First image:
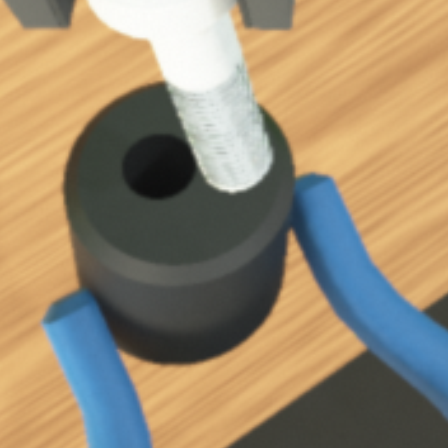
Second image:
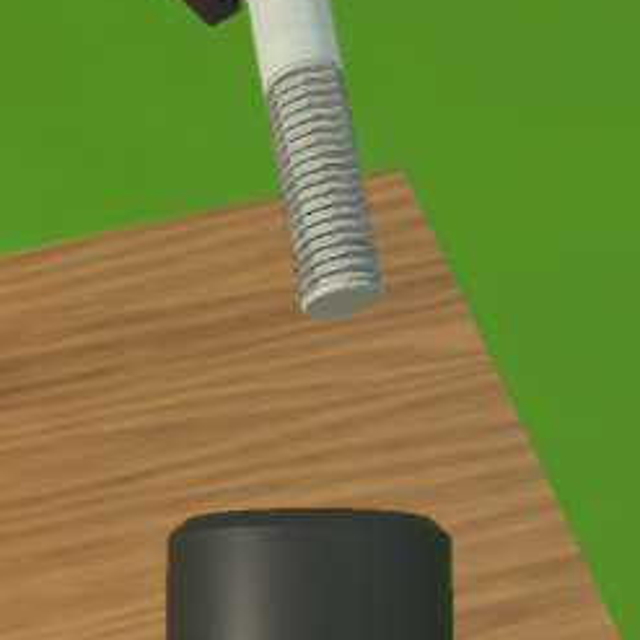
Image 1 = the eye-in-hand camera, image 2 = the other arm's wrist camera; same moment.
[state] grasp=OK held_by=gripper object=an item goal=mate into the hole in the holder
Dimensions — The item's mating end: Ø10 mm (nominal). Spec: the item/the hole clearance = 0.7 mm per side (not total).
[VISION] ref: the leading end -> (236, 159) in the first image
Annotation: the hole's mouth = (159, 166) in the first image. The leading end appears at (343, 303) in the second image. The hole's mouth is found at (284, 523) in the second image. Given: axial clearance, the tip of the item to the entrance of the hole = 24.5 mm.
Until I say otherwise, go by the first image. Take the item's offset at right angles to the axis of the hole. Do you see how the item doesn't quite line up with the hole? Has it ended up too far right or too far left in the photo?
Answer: It's ended up too far right.
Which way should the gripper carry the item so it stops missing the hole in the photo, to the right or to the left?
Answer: It should carry it to the left.
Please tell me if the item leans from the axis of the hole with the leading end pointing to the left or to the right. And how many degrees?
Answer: right, 9.7°
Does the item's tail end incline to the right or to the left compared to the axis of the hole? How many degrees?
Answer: left, 9.7°
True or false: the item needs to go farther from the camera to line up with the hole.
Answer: True
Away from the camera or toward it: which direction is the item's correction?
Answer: Away from the camera.
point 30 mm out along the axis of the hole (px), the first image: (154, 69)
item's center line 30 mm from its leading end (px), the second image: (301, 75)
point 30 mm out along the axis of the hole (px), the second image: (284, 298)
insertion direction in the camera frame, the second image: [-0.01, 0.99, -0.11]
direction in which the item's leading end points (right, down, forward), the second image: [0.13, 0.97, -0.19]
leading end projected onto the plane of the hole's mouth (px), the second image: (344, 510)
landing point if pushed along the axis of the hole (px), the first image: (233, 232)
